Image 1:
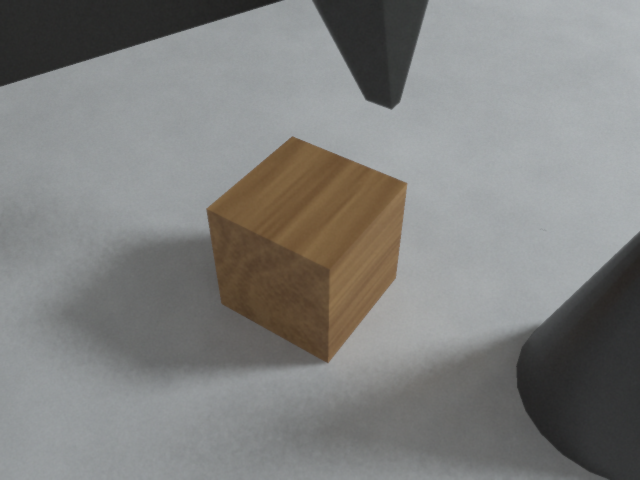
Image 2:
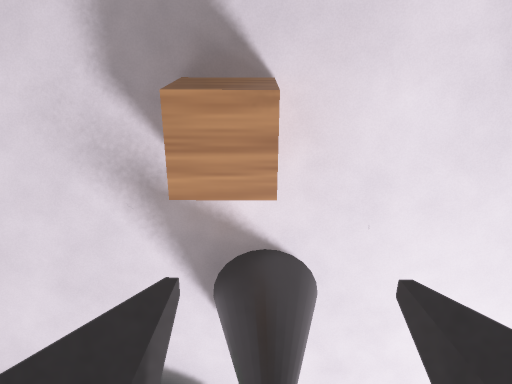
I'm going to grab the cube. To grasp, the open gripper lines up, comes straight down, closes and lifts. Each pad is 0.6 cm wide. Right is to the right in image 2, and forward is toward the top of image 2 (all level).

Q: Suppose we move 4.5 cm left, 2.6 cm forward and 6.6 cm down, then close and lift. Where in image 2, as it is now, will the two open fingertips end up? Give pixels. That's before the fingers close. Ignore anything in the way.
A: [96, 139] and [245, 140]

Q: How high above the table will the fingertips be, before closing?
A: 2.5 cm

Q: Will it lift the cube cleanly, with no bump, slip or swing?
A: No.

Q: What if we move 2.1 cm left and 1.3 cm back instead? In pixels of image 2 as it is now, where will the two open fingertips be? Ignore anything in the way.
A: [112, 320] and [321, 322]

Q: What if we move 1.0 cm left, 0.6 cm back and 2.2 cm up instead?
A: [125, 360] and [384, 362]

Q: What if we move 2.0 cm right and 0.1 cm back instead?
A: [248, 287] and [465, 289]

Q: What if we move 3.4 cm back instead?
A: [185, 373] and [381, 375]

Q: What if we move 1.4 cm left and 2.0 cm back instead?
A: [139, 340] and [342, 342]

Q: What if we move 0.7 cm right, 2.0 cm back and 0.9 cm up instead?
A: [204, 361] and [422, 363]
